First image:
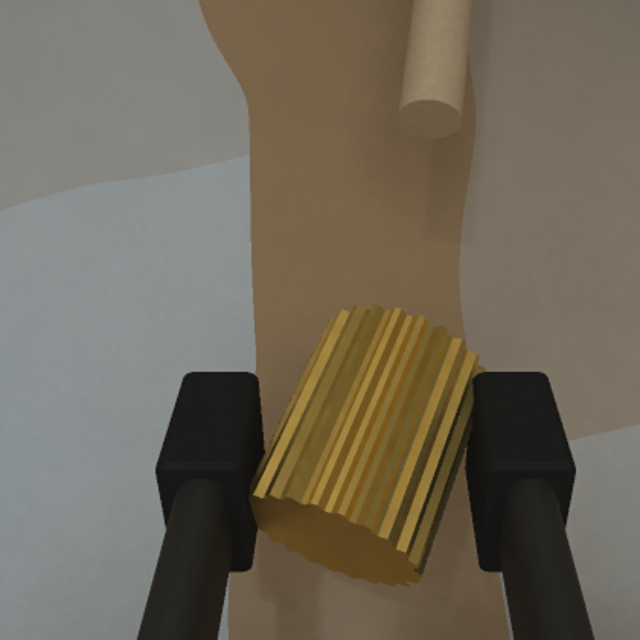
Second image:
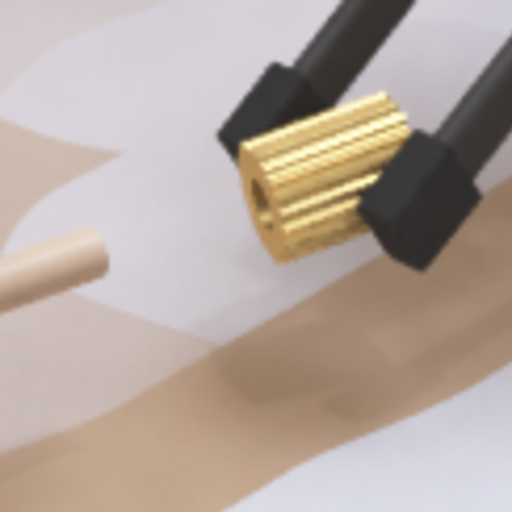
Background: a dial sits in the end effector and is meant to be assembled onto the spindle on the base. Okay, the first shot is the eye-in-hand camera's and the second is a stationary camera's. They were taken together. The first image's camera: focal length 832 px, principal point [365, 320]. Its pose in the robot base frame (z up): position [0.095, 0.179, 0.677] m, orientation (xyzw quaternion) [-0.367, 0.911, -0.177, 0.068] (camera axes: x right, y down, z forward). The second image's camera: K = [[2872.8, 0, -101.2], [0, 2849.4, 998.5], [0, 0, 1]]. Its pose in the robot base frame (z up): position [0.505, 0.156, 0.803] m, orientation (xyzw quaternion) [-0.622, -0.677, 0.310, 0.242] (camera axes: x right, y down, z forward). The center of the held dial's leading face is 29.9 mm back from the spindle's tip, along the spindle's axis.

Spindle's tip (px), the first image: [429, 119]
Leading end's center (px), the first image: [405, 358]
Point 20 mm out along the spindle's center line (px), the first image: [412, 268]
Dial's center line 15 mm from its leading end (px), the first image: [355, 478]
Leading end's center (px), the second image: [262, 205]
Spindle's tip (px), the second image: [94, 252]
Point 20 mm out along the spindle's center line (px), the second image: [208, 211]
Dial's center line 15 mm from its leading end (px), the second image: [355, 170]
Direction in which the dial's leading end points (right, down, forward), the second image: [-0.93, 0.36, -0.04]
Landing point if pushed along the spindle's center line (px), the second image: [93, 265]
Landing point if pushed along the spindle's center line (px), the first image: [430, 130]
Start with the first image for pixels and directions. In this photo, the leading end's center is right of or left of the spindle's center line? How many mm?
0.3 mm right
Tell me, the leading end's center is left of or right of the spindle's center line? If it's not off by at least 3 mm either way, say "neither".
neither
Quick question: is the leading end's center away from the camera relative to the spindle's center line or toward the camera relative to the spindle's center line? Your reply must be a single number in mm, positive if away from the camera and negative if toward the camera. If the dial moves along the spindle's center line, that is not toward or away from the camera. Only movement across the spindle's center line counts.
2.2
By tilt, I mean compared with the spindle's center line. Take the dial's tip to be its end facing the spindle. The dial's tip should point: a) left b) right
a
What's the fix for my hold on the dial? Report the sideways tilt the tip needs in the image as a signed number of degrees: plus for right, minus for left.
-13.8°
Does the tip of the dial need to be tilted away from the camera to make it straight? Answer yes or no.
no
